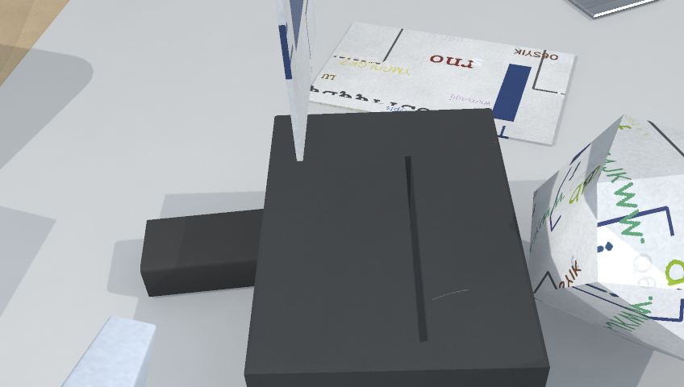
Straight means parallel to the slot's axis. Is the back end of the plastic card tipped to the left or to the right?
left
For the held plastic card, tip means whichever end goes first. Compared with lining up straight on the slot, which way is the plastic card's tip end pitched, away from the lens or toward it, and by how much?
Toward the lens, 6.7°
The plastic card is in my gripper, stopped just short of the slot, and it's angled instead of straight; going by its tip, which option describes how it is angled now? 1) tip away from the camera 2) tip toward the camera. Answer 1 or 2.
2
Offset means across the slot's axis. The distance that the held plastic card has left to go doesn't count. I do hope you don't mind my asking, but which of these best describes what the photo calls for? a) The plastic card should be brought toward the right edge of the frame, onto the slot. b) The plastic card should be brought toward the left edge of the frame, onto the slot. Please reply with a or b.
a
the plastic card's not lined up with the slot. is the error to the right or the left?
to the left
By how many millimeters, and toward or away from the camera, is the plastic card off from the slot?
1.4 mm toward the camera.
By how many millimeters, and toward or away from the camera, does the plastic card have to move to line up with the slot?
1.4 mm away from the camera.
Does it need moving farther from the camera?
Yes.
